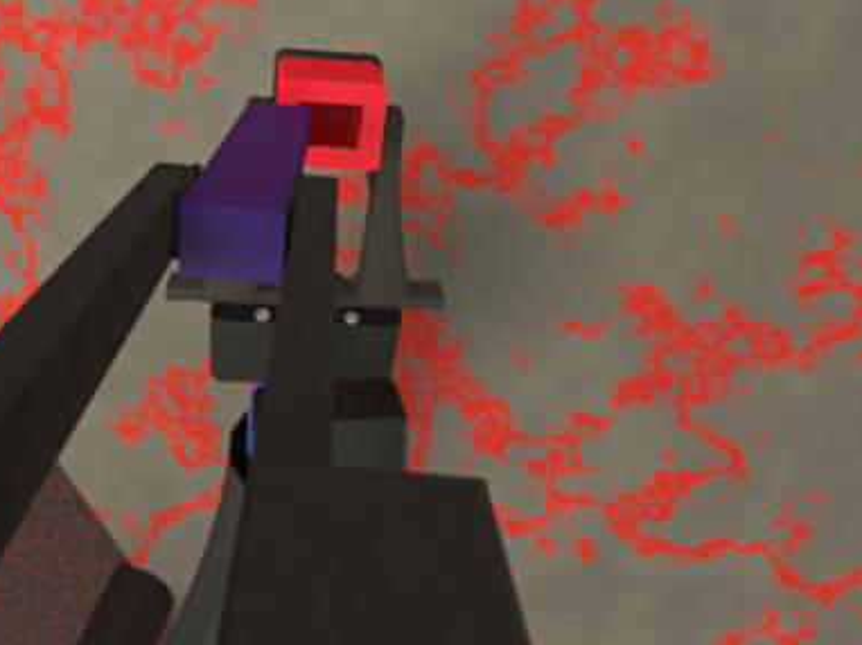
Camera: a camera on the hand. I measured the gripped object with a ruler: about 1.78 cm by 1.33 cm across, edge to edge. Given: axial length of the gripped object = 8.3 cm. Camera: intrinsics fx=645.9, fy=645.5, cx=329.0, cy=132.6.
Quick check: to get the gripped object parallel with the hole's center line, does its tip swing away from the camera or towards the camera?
towards
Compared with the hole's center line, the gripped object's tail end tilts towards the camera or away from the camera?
towards
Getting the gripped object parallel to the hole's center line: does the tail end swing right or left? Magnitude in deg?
4° right
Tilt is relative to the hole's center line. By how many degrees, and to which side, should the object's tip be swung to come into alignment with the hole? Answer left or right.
4 degrees, left
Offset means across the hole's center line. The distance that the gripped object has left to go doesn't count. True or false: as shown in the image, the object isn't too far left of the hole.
False
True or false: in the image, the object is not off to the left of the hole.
False
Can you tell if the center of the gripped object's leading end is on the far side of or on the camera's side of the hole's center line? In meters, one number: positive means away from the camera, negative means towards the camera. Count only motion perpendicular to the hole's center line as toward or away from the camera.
-0.0016
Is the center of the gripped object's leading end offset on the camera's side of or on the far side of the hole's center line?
camera's side
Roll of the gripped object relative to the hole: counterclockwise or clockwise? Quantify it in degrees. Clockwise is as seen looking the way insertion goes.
0°
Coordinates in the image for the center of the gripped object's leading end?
(278, 125)
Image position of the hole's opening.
(330, 125)
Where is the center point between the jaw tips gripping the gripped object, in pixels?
(247, 199)
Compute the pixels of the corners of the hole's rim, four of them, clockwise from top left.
(300, 101), (363, 105), (358, 149), (297, 145)
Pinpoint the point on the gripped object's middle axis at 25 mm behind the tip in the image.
(269, 149)
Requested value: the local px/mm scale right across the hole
3.4
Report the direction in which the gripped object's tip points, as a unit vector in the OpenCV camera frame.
[0.02, -0.25, 0.97]
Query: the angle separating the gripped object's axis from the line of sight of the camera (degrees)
15
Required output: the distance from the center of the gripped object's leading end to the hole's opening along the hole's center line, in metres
0.0017
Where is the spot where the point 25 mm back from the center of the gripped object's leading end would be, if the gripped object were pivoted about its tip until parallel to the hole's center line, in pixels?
(277, 161)
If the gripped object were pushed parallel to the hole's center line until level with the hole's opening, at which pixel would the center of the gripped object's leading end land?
(278, 123)
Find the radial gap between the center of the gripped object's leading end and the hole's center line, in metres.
0.0152
